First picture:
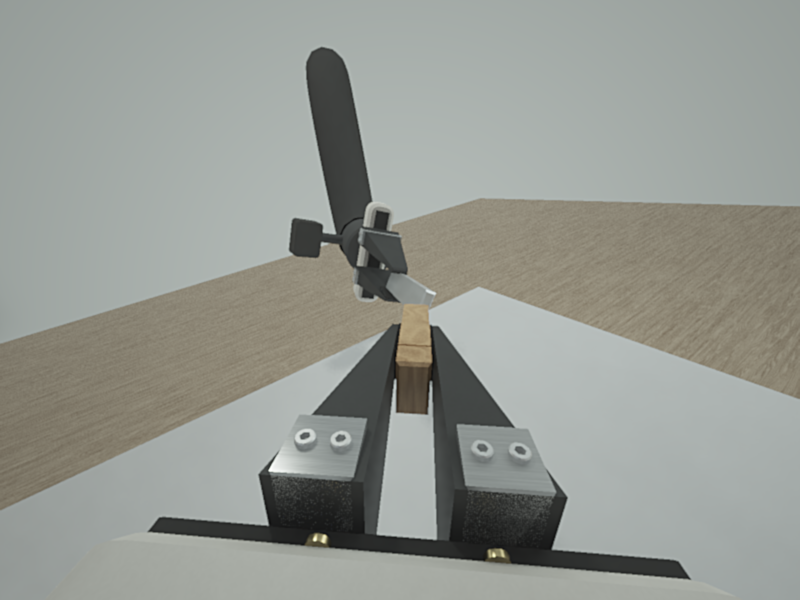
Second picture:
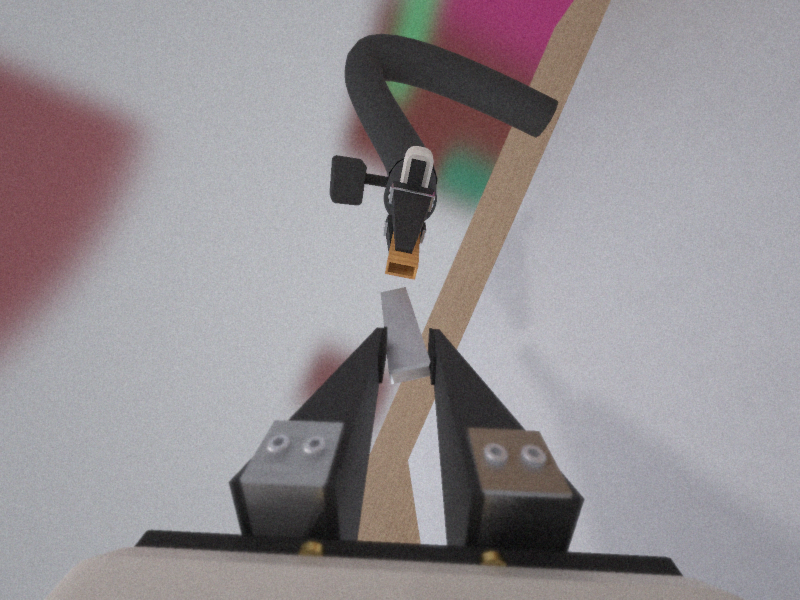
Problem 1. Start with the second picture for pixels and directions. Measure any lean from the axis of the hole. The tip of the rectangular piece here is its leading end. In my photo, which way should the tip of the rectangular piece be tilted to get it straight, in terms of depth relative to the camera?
Toward the camera
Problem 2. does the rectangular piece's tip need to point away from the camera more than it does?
no
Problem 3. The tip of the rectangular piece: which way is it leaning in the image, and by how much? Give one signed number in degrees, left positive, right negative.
8°
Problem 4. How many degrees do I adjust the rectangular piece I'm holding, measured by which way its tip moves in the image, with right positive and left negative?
8°
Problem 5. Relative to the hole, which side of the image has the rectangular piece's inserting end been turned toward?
Left
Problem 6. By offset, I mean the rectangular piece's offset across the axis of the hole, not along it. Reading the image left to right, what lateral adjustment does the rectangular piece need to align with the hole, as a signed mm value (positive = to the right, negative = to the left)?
+3.1 mm
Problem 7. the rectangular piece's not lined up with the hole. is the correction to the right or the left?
to the right
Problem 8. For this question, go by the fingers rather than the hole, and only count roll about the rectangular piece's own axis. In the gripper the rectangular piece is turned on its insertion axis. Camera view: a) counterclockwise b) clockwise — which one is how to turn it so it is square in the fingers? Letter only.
b
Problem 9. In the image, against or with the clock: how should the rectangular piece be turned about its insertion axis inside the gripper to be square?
with the clock
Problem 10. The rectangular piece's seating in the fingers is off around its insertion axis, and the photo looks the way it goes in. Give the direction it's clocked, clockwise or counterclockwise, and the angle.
counterclockwise, 12°
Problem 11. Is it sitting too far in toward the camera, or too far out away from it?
Too far out away from it
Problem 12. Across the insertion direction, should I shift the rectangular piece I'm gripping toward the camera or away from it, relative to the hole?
I should shift it toward the camera.
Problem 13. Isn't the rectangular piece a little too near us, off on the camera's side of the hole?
No
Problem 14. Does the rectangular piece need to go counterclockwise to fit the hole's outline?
No
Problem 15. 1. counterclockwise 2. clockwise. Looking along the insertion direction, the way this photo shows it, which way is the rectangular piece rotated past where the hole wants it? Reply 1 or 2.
1
